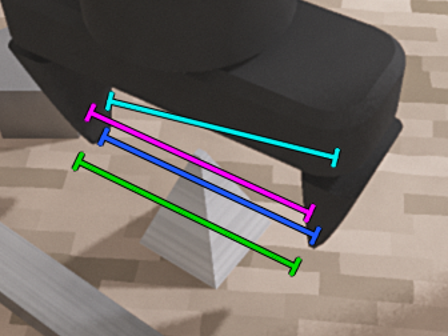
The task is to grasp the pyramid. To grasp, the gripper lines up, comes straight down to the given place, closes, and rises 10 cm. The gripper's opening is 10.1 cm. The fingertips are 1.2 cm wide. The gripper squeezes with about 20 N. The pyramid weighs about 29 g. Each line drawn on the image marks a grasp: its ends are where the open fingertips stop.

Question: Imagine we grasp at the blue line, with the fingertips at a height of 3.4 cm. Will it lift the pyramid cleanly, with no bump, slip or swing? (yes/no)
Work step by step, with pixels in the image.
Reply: Open fingertips: (103, 136) and (315, 235)
Way in: clear.
The fingers overlap it by 1.9 cm from their tips.
Width at the pads: 1.7 cm
Once gripped, the pads press on it about 20° from head-on.
Weight: about 29 g
Center of mass: (204, 212), 0.1 cm horizontally from the middle of where it's gripped
The pads can hold that.
Answer: yes
